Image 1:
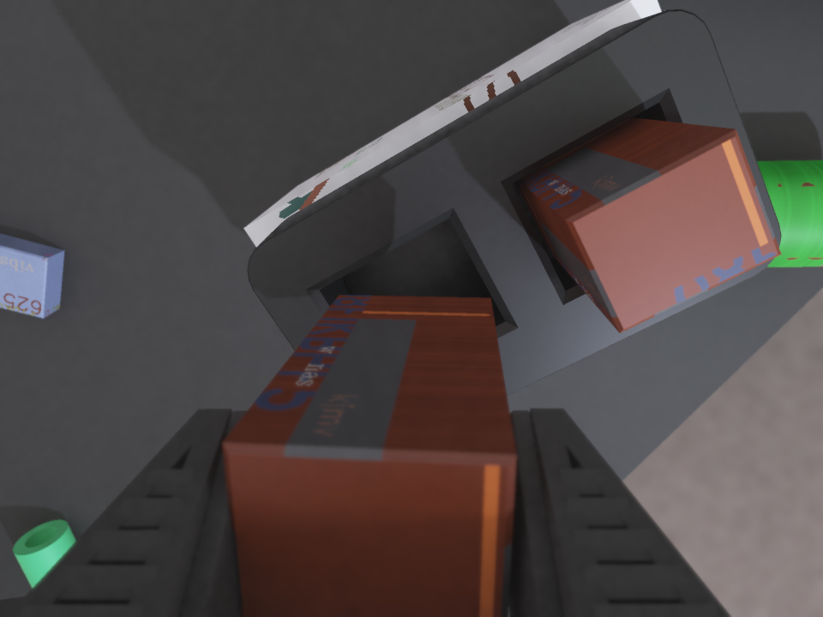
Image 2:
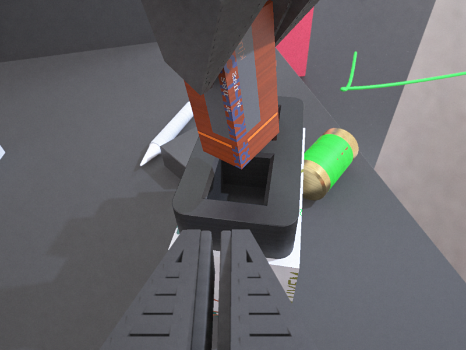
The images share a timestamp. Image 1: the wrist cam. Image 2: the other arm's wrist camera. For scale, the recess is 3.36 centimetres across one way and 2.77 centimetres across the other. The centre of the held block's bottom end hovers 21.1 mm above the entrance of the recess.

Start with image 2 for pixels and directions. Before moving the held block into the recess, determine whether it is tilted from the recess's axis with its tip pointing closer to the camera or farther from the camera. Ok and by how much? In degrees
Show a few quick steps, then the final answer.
Tip at [241, 142]
30 mm back along its center line: [232, 85]
If it were straight, that would be at [240, 84]
The difference has a component of 0.8 px closer to the camera
At about 1.26 px/mm, that's 0.8 / 1.26 = 0.6 mm
Its back end leans asin(0.6 / 30) = 1° that way, so its tip points farther from the camera
=> Farther, 1°

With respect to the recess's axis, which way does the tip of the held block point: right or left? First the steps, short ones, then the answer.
Tip at [241, 142]
30 mm back along its center line: [232, 85]
If it were straight, that would be at [240, 84]
The difference has a component of 7.7 px left
At about 2.5 px/mm, that's 7.7 / 2.5 = 3.1 mm
Its back end leans asin(3.1 / 30) = 6° that way, so its tip points right
=> Right

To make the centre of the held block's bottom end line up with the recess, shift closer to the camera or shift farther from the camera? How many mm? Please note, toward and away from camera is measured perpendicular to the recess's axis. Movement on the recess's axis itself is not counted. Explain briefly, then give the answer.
Image 2: tip at [241, 142], recess at [240, 174]
Image 1: tip at [414, 351], recess at [413, 308]
Let g be the gap along the axis, d the offset away from image 2's camera, and s the offset to the right in image 2
s ≈ 1.1 mm
In image 2 it looks 14.7 mm out along the axis: 0.71 g + 0.7 d = 14.7
In image 1 it looks 8.3 mm out along the axis: 0.34 g - 0.61 d + 0.72 s = 8.3
Solving: g = 21.2 mm, d = -0.5 mm
=> Farther, 0.5 mm

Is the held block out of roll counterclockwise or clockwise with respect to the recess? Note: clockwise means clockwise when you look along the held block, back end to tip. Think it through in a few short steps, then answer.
Across its tip, its midline runs from [224, 135] to [259, 150]
Matched to the recess, that would run from [219, 142] to [264, 143]
So it's rolled about 29° clockwise
=> Clockwise

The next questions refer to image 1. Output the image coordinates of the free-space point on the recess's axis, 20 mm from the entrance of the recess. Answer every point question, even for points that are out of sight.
[412, 343]

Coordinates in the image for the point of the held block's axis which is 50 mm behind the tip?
[379, 503]

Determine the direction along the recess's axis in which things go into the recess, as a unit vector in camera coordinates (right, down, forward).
[0.00, -0.34, 0.94]

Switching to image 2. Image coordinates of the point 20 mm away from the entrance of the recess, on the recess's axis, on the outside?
[239, 144]

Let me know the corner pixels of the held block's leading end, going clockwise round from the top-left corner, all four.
[205, 152], [241, 120], [276, 133], [241, 168]

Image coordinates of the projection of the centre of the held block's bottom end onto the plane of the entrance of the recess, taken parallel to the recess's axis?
[242, 175]

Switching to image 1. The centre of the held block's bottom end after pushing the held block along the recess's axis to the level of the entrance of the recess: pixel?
[414, 313]

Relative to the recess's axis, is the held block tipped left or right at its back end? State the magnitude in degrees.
Left, 5°

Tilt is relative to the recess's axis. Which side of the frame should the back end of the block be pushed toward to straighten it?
Right
